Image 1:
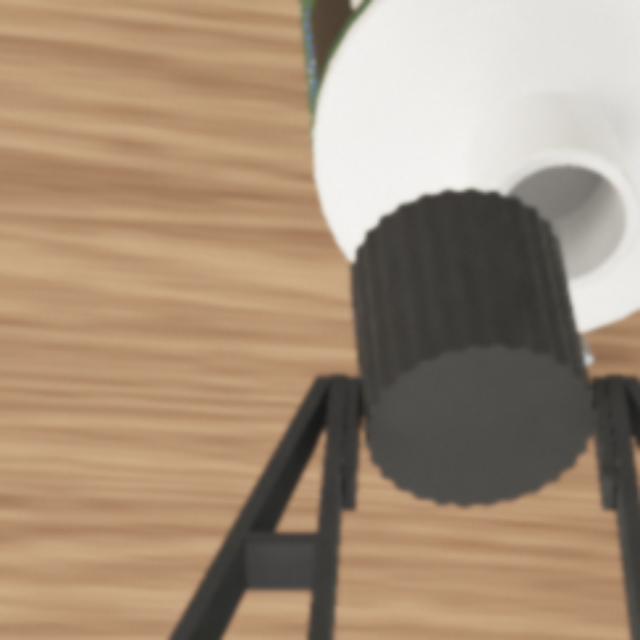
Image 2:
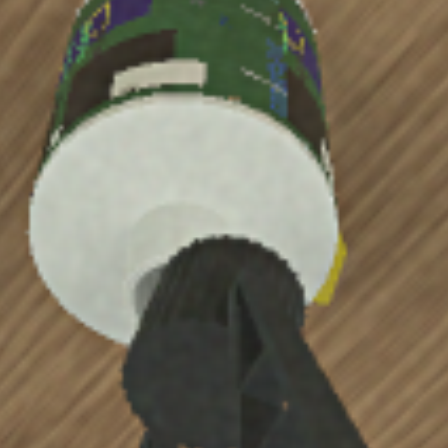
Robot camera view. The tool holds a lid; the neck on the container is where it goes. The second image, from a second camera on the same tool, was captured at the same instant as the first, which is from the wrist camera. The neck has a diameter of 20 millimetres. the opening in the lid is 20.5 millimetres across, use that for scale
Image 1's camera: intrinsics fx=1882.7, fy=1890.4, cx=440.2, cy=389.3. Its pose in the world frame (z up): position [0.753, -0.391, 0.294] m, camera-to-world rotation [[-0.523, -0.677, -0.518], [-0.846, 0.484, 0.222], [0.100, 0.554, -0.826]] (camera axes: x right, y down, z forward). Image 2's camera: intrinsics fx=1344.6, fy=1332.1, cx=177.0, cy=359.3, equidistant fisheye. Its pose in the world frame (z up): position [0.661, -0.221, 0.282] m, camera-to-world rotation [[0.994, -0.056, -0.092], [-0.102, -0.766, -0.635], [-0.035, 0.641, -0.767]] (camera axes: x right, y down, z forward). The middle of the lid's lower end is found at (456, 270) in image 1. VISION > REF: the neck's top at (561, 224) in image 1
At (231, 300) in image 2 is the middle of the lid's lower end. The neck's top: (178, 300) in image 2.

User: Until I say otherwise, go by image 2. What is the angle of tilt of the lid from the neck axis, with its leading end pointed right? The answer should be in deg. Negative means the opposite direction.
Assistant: 10
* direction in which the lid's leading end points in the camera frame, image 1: [-0.10, -0.71, 0.70]
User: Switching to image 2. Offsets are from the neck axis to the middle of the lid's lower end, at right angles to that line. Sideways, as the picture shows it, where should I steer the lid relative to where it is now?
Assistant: Further left
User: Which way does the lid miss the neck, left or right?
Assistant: right
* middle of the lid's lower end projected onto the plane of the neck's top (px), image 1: (442, 207)
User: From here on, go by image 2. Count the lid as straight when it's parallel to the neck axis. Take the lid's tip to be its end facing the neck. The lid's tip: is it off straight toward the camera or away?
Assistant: Away, by 5°.
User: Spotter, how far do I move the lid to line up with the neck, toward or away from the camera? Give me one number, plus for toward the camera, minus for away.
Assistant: -11.8 mm
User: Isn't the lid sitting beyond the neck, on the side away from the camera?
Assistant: No
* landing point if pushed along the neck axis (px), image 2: (232, 247)
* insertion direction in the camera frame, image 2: [0.03, -0.64, 0.77]
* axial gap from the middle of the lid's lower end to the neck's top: 1.50 cm
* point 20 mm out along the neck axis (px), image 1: (588, 309)
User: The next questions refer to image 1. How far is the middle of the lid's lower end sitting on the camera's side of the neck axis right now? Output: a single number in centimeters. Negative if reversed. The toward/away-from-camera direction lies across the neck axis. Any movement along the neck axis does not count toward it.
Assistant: 0.65
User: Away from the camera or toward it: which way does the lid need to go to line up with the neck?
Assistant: away
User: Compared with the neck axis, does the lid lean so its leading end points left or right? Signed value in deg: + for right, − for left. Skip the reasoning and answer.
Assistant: 3
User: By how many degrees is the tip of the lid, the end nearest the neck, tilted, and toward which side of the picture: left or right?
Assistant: 3° to the right
